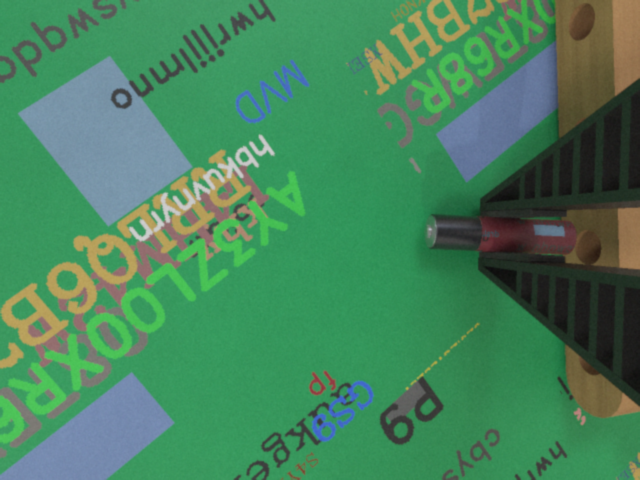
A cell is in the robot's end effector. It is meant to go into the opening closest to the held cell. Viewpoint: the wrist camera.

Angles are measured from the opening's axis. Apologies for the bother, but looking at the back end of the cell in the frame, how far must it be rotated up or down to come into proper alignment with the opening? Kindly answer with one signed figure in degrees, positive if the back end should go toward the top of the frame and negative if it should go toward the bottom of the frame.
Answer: -6°

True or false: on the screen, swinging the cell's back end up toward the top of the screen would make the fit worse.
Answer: True

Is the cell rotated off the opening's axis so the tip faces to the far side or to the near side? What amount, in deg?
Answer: Near side, 9 degrees

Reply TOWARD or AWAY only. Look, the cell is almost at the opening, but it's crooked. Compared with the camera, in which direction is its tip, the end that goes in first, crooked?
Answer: TOWARD

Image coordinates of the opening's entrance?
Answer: (587, 247)

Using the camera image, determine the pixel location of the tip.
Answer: (567, 237)

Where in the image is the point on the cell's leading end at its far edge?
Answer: (558, 238)

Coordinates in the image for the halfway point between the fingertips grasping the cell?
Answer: (495, 234)

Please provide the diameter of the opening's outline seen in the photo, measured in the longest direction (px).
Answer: 35 px

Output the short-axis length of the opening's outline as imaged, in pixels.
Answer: 26 px

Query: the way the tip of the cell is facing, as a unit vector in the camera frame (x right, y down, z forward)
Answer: [0.99, 0.04, 0.15]

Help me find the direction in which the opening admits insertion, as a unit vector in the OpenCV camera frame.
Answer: [0.95, -0.05, 0.31]

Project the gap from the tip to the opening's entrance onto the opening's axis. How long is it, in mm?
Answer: 7 mm

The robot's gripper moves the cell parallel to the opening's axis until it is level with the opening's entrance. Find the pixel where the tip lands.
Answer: (587, 236)
